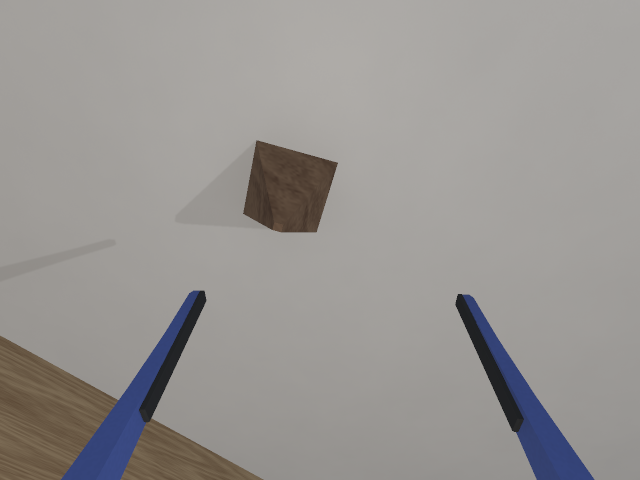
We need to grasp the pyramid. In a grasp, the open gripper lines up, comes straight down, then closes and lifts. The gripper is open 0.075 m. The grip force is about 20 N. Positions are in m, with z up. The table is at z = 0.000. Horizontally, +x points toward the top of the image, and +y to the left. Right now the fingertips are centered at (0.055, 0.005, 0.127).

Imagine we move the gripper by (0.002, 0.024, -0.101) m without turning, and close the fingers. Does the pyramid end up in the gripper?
No.

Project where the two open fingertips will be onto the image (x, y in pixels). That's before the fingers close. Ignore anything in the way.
(219, 174) and (356, 175)

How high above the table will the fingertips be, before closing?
0.025 m

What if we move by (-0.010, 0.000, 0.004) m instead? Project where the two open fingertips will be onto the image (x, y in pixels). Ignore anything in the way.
(206, 330) and (453, 334)

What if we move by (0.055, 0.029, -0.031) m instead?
(114, 83) and (362, 83)
